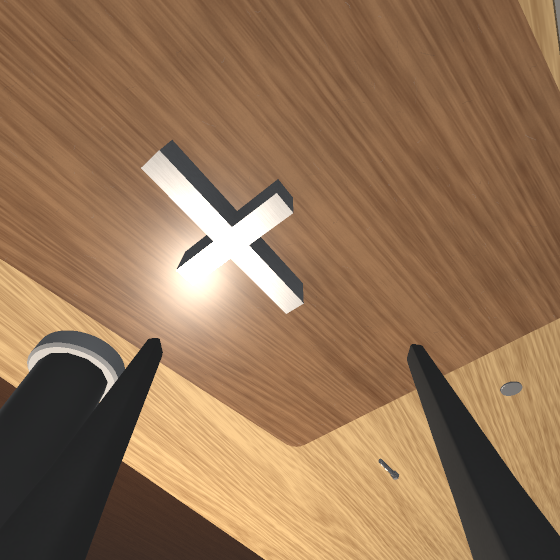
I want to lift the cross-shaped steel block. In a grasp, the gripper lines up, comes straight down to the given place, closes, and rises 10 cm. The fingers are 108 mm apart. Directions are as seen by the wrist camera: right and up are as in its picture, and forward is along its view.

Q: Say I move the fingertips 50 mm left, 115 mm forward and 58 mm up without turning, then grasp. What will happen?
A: It's held firmly, and lifts cleanly.

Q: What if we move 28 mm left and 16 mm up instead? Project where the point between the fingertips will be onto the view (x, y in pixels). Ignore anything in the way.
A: (219, 312)

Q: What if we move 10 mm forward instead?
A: (284, 344)

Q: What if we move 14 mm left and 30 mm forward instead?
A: (257, 337)

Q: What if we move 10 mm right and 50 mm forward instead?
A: (300, 332)
